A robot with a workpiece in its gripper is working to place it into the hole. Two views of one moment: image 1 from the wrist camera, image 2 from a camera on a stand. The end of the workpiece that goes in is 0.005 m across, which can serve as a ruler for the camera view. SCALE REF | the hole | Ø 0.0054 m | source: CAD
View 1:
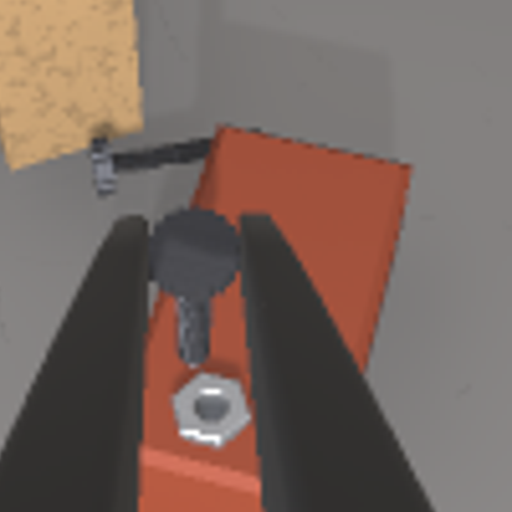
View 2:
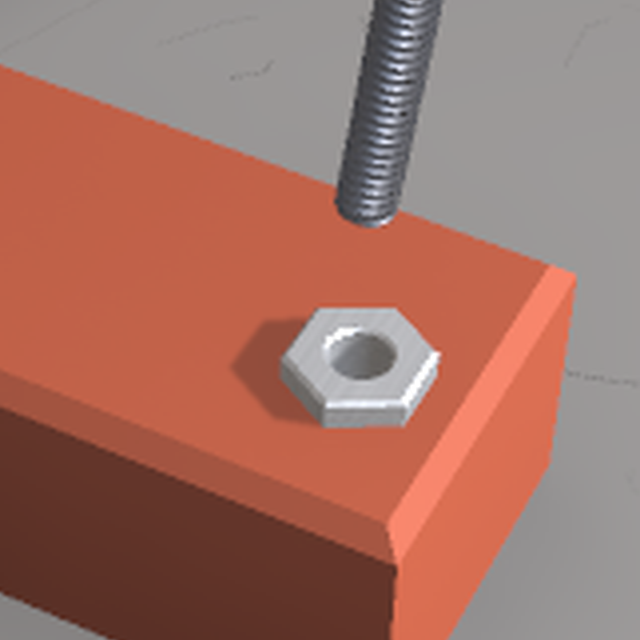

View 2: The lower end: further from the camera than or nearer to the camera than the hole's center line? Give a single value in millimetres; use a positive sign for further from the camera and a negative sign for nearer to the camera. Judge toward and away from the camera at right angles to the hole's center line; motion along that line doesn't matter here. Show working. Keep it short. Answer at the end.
View 2: lower end at (365, 207), hole at (360, 353)
View 1: lower end at (193, 351), hole at (211, 405)
Let g be the gap along the axis, d the offset away from view 2's camera, and s the offset to the right in view 2
s ≈ -0.4 mm
In view 2 it looks 11.1 mm out along the axis: 0.7 g + 0.72 d = 11.1
In view 1 it looks -2.6 mm across the axis (right is positive): 0.99 d + 0.12 s = -2.6
Solving: g = 18.5 mm, d = -2.6 mm
Answer: -2.6

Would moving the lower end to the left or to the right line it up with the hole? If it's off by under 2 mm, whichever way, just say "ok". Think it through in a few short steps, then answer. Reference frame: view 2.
Lower end at (365, 207), hole at (360, 353)
Gap along the axis ≈ 18.5 mm
Pushed straight in, it lands at (354, 375)
Its miss has a component of 4.6 px to the left
Scale that way ≈ 12.2 px/mm
Offset = 4.6 / 12.2 = 0.4 mm
Answer: ok

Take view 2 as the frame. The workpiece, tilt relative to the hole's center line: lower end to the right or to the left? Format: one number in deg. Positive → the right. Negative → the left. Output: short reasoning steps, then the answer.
Lower end at (365, 207)
10 mm back along its center line: (386, 108)
If it were straight, that would be at (371, 106)
The difference has a component of 14.3 px to the right
At about 13.55 px/mm, that's 14.3 / 13.55 = 1.1 mm
Its upper end leans asin(1.1 / 10) = 6° that way, so its lower end points to the left
Answer: -6
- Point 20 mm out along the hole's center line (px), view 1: (210, 346)
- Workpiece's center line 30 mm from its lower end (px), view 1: (193, 263)
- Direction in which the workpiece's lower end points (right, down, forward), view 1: [0.05, 0.58, 0.81]
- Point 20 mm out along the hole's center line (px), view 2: (372, 170)
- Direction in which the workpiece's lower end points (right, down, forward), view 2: [-0.17, 0.70, 0.70]
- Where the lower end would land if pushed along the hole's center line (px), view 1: (194, 405)

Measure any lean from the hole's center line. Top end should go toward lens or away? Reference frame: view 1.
away

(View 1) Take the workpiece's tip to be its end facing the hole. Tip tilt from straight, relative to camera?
6° away from the camera.
